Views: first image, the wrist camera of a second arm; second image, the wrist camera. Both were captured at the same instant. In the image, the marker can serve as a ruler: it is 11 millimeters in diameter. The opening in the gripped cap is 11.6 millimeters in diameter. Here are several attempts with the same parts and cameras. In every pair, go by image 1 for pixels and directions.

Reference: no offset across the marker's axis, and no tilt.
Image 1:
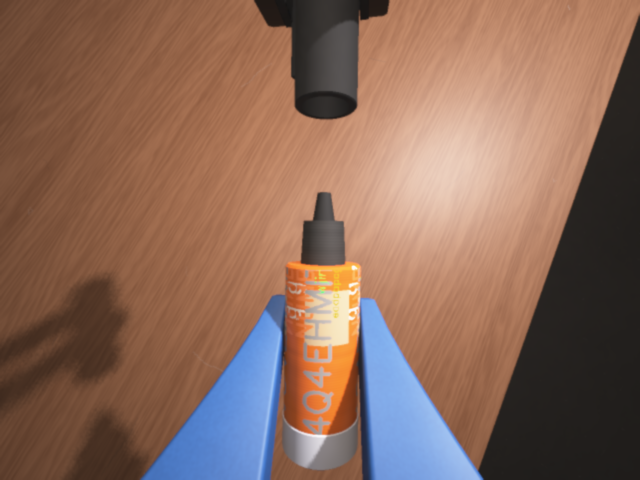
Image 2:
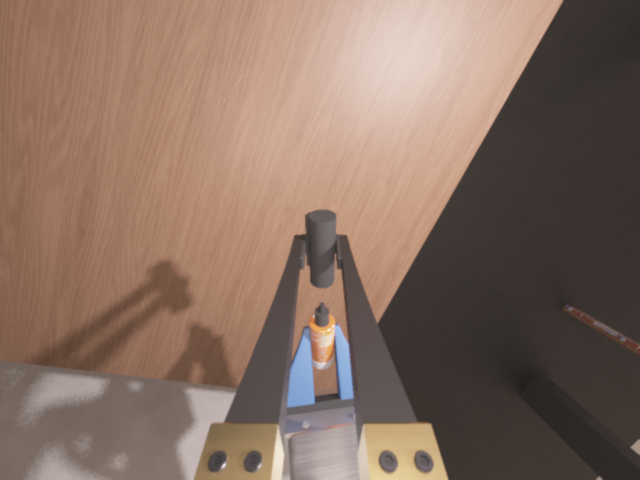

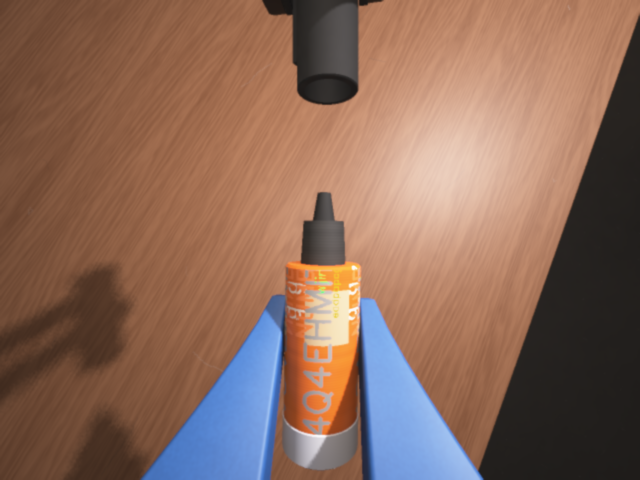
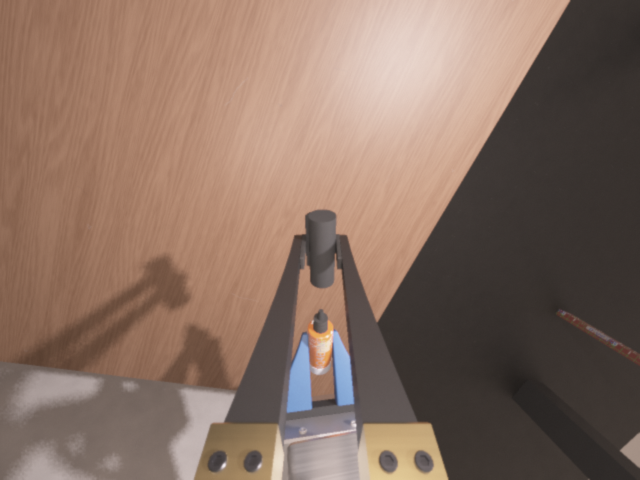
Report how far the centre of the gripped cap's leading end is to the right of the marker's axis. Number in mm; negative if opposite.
0.4
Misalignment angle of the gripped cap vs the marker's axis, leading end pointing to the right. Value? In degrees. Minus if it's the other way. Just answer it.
1
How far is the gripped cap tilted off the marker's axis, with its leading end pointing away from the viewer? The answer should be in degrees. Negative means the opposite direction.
0

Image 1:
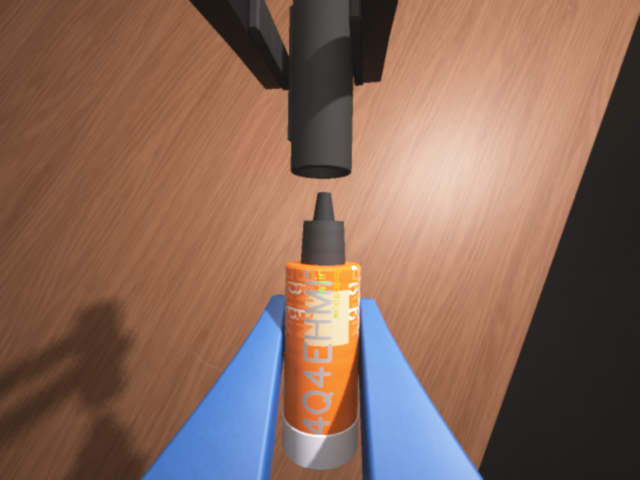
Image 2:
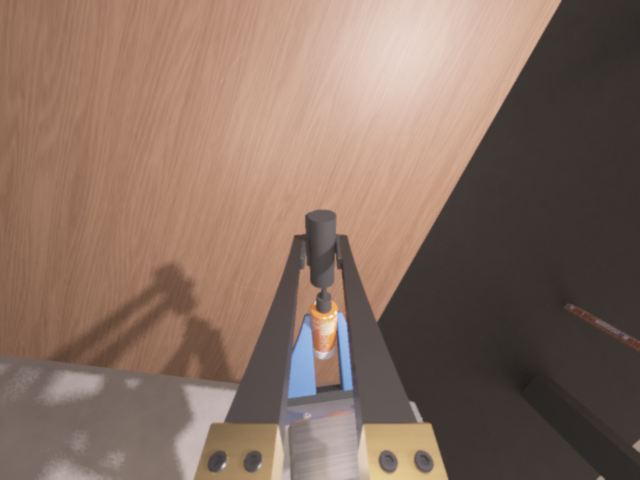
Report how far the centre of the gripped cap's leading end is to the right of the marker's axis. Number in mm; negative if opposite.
-0.9
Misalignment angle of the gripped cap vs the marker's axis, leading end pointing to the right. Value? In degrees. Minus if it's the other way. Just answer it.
0
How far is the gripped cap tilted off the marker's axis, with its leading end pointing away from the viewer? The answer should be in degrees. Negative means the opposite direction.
0

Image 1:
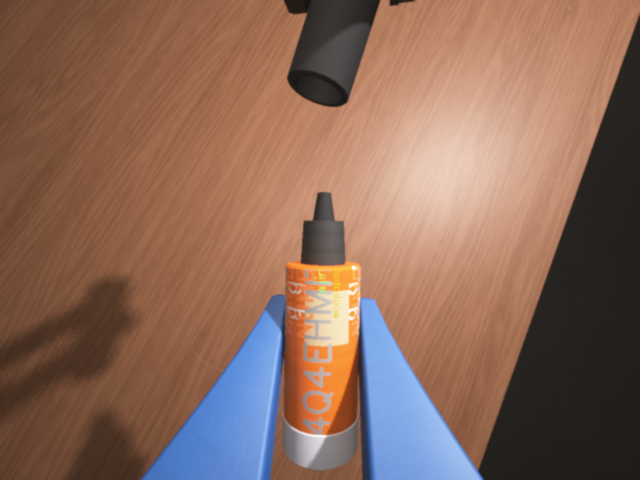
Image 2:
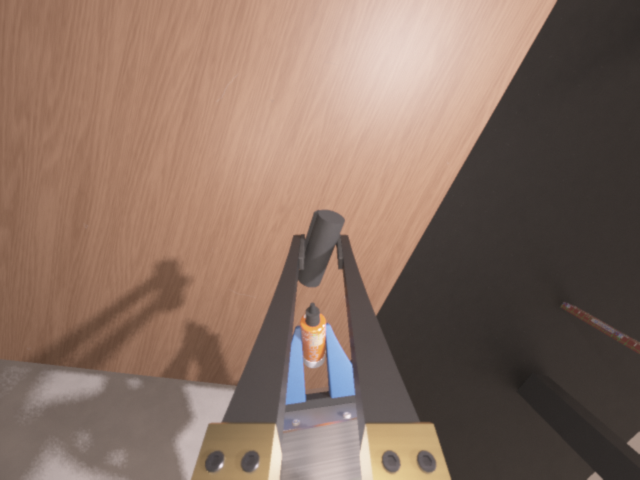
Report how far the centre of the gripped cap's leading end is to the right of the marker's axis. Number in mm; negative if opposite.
-2.0
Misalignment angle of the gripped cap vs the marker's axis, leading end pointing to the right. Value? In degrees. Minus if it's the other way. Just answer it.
-17
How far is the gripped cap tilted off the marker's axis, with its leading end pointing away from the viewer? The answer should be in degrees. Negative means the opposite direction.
1

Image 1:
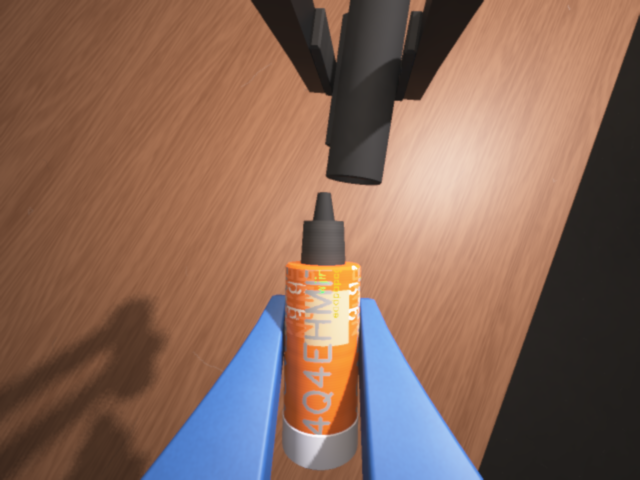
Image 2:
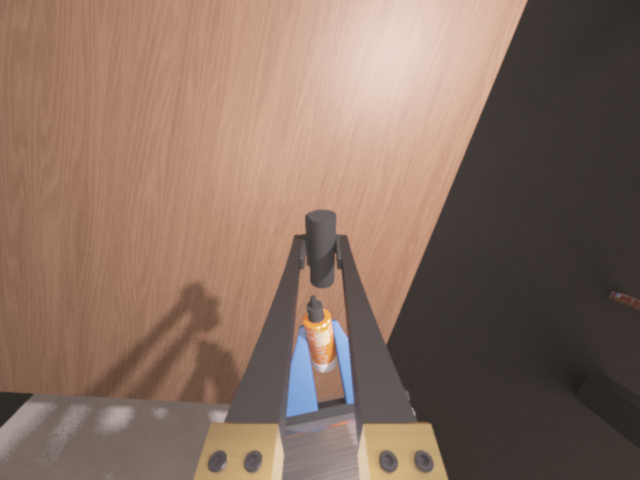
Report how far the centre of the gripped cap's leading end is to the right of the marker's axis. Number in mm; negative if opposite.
7.4
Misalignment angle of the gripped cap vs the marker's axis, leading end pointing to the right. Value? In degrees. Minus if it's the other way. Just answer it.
-7
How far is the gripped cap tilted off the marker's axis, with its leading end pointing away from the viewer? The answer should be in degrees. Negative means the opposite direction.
4
